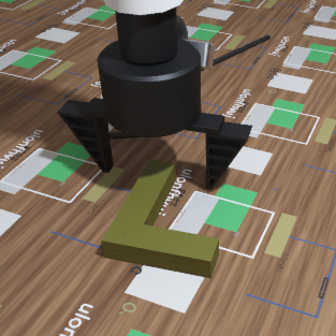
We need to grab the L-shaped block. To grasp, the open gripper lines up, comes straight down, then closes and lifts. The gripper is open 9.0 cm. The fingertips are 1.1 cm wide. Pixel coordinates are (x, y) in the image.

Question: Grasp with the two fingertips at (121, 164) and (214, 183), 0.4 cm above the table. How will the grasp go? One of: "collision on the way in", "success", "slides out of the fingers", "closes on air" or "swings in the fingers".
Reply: success
